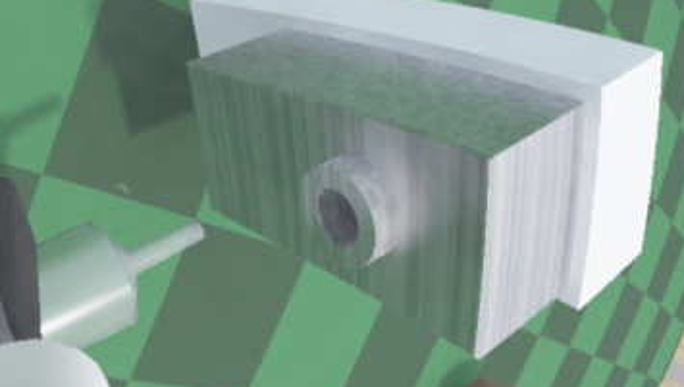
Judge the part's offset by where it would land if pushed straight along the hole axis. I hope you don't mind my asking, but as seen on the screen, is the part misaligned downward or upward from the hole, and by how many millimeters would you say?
Upward, 7 mm
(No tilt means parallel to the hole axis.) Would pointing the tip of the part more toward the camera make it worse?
Yes
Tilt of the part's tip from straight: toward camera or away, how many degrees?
Toward, 7°
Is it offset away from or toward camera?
Away
